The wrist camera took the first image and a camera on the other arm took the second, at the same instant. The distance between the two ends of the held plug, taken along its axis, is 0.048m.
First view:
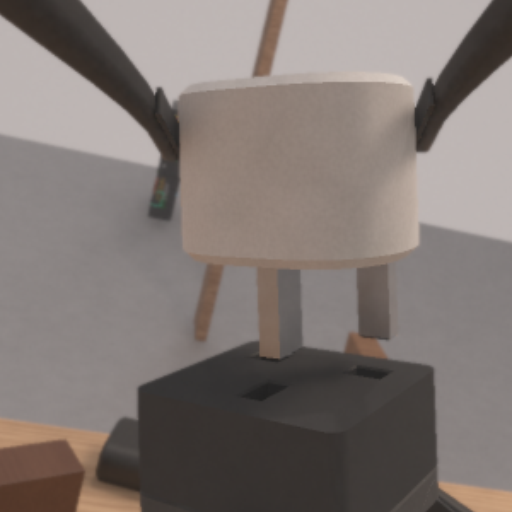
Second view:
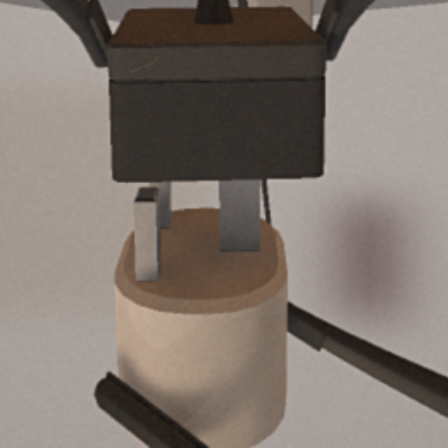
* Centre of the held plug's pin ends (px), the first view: [302, 343]
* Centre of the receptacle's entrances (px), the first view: [288, 377]
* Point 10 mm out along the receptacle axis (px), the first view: [287, 321]
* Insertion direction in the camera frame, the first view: [0.03, 1.00, -0.02]
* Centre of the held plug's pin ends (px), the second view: [201, 171]
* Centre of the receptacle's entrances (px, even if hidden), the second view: [214, 141]
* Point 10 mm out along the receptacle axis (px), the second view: [215, 188]
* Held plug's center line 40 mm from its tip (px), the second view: [203, 354]
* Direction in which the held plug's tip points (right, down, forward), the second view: [-0.01, -0.98, -0.18]
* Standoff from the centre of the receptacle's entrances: 5.6 mm
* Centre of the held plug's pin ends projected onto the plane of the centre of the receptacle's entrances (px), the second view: [201, 143]
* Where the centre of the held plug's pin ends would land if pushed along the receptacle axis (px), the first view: [303, 374]

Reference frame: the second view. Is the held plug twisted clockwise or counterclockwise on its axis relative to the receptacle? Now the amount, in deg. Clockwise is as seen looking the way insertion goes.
Counterclockwise, 4°

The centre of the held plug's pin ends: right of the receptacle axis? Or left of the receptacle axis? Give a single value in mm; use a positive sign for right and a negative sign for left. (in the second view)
-2.7

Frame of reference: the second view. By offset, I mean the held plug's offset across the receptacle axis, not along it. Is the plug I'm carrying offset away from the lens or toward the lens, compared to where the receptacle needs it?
It's offset toward the lens.

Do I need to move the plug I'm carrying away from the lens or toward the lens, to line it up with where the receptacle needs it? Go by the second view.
I need to move it away from the lens.

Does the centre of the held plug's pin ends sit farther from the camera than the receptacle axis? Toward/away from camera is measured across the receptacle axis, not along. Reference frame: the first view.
Yes
